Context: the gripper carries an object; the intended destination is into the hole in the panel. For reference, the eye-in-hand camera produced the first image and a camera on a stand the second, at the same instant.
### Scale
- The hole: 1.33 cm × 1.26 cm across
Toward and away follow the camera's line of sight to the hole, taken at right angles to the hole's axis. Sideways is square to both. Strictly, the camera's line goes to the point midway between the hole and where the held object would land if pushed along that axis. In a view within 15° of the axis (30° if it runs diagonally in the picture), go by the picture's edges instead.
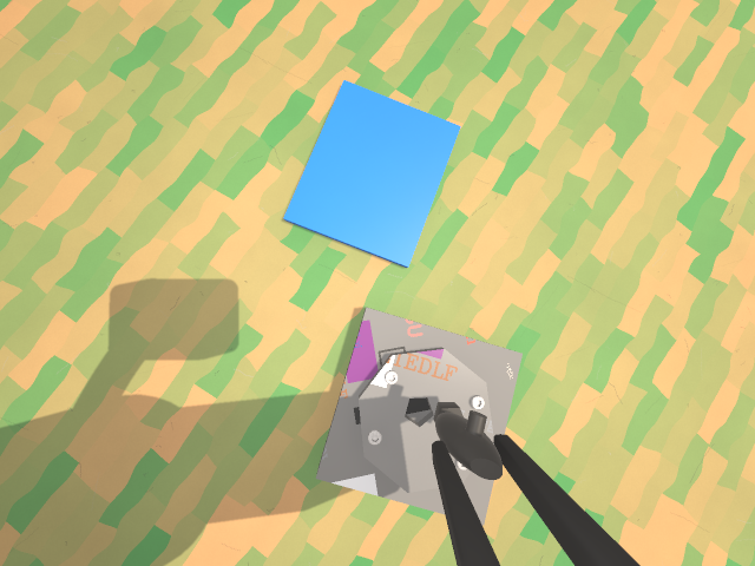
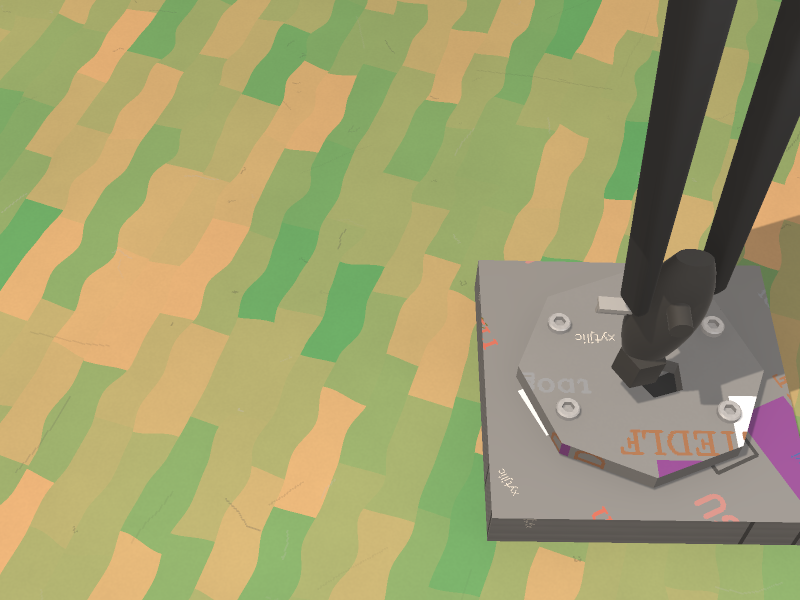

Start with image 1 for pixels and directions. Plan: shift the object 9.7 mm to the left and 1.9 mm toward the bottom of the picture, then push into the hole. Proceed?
Not yet. Swing the object's back end 4° to the right and 4° toward the bottom of the picture, pivoting on its tip. Then make that move, and slide it straight in.
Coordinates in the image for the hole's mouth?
(419, 411)
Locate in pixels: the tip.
(446, 414)
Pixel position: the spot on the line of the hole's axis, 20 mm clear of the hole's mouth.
(429, 430)
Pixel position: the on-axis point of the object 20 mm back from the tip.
(459, 431)
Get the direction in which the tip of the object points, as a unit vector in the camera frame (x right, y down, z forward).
[0.01, 0.17, 0.99]
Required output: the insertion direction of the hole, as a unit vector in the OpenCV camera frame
[-0.06, 0.11, 0.99]
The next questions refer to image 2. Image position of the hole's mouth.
(658, 376)
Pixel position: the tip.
(634, 369)
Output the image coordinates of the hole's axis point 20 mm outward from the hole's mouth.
(676, 331)
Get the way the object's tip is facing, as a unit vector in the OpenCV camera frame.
[-0.12, 0.56, 0.82]
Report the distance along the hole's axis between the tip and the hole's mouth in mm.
9.5 mm
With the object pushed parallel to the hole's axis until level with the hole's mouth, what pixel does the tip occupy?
(626, 390)
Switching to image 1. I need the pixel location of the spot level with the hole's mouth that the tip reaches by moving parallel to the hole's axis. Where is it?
(440, 406)
